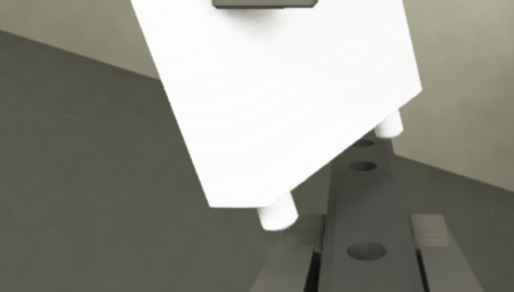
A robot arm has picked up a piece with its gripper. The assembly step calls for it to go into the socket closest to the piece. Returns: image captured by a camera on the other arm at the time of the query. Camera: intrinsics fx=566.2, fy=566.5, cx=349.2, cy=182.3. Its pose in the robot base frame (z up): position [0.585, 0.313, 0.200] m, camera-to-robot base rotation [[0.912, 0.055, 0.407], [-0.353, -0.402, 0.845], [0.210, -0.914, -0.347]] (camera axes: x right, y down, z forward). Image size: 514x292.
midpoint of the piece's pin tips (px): (343,173)
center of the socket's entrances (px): (364,201)
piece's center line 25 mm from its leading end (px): (306,45)
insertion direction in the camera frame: [0.01, 0.93, 0.36]
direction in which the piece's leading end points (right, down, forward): [0.26, 0.90, 0.34]
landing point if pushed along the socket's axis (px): (343,197)
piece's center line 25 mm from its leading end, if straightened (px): (341,40)

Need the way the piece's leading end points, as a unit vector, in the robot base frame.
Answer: [0.42, -0.16, -0.89]

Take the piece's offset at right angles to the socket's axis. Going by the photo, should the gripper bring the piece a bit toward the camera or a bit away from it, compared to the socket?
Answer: A bit toward the camera, 2 mm.

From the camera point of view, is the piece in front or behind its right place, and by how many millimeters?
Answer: Behind, 2 mm

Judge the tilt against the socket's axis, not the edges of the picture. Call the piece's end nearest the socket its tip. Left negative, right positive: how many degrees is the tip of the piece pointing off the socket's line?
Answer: 15°

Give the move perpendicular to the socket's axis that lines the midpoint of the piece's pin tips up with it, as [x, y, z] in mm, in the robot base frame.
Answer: [3.0, -3.4, 0.9]

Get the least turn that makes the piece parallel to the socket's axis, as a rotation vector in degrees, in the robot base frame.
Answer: [5, 13, 0]

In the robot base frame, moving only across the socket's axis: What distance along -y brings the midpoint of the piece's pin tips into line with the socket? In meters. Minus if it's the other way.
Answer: 0.003

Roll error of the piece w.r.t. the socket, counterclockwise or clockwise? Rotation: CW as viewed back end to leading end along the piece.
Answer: clockwise

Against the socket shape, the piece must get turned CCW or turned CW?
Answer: CCW

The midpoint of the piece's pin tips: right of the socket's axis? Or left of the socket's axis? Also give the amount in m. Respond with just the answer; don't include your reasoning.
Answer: left, 0.004 m

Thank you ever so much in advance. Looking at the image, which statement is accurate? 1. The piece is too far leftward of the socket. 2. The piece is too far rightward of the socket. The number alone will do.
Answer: 1
